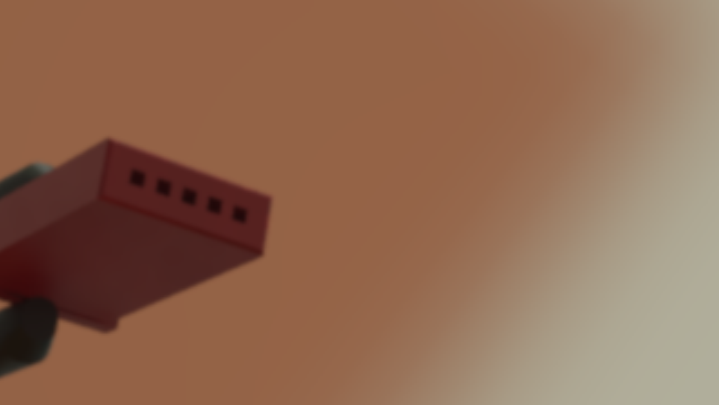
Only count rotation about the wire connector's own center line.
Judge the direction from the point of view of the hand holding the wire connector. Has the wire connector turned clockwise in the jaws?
No
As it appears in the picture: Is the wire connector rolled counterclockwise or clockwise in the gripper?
Clockwise
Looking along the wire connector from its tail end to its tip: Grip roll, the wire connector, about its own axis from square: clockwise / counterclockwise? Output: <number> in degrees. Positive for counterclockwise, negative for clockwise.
+5.2
